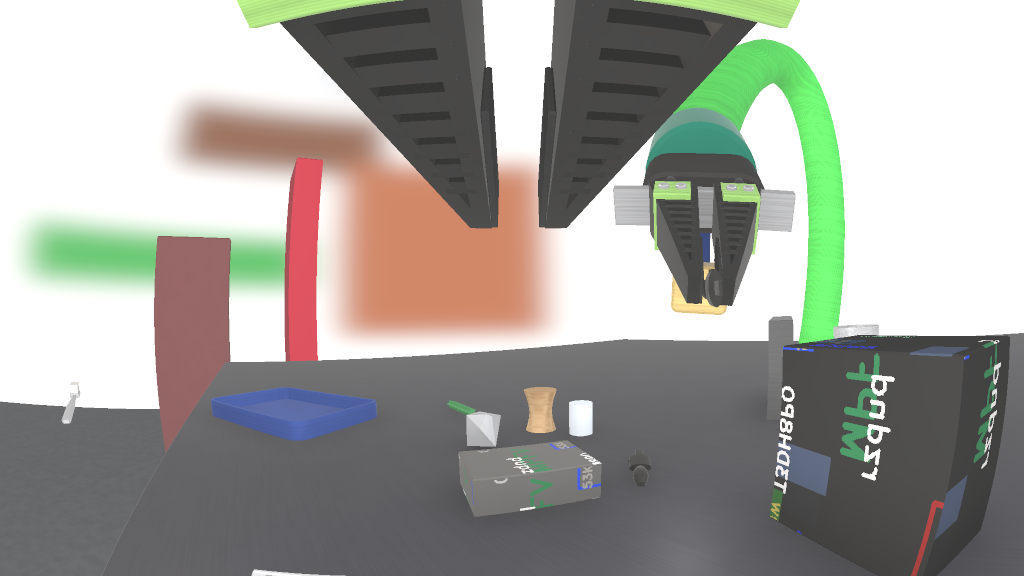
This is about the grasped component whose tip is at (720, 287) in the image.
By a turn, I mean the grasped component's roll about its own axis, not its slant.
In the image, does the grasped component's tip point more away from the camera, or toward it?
Toward

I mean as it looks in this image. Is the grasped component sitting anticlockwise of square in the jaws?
Yes
